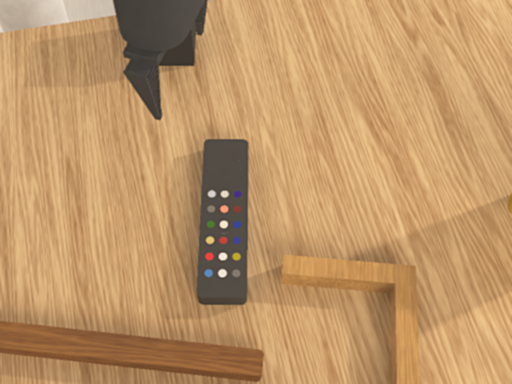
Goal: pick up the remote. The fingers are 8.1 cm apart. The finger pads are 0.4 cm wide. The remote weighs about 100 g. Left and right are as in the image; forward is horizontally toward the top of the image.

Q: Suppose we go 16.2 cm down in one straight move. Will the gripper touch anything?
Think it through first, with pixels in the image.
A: Path of the gripper's tip: (180, 73) to (194, 184)
Height above the table: 16.8 cm to 0.5 cm
After 15.1 cm, a finger hits the remote at (210, 143).
Answer: Yes.
